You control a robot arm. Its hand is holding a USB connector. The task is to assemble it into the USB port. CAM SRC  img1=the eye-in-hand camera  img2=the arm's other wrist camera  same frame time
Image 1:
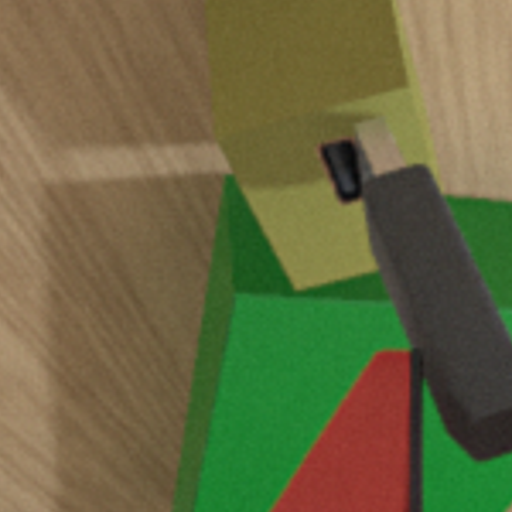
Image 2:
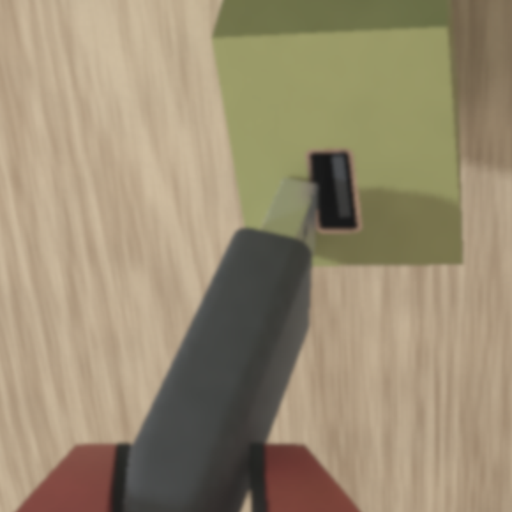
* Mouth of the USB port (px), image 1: (346,172)
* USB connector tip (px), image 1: (372,151)
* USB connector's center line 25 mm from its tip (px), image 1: (429,278)
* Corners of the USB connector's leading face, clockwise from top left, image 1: (352,123), (383,114), (391,176), (362,185)
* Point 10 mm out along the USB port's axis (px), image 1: (354,223)
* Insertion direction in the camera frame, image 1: [-0.16, -0.86, 0.48]
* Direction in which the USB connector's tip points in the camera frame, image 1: [-0.33, -0.81, 0.48]
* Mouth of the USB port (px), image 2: (334,191)
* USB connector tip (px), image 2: (299,215)
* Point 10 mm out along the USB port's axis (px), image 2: (328,244)
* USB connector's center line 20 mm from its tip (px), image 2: (252,327)
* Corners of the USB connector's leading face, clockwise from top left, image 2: (283,175), (318,183), (314,254), (281,246)
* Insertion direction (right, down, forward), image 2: [0.15, -0.50, 0.85]
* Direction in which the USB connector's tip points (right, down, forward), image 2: [0.32, -0.49, 0.81]
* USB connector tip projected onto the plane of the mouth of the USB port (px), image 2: (299,212)
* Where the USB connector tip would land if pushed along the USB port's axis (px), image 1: (372,147)
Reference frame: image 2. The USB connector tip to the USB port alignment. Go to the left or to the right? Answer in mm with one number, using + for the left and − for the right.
-4.0
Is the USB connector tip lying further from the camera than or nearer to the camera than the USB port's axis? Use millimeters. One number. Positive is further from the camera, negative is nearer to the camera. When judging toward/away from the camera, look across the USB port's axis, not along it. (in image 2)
+4.2
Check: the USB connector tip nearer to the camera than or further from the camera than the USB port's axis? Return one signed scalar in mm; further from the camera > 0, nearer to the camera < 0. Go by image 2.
+4.2
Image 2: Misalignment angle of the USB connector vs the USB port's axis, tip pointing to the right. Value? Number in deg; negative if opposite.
+10
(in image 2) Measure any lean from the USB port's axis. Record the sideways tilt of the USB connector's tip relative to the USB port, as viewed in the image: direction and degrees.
Right, 10°
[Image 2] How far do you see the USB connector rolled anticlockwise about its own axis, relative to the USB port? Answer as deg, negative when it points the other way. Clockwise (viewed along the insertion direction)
-8
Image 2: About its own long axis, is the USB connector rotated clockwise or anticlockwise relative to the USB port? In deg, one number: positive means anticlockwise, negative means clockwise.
-8
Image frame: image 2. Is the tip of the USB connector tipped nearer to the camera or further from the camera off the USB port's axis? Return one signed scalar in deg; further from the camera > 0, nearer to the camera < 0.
-2
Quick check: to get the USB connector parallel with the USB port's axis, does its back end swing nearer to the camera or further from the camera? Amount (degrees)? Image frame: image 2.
2 degrees nearer
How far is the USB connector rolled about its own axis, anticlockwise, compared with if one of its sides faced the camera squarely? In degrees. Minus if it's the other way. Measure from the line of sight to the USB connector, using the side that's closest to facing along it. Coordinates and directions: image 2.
+15
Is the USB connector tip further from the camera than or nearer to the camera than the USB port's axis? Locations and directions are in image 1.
Nearer
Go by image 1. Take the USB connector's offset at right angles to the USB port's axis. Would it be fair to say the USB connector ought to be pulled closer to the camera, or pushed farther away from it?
pushed
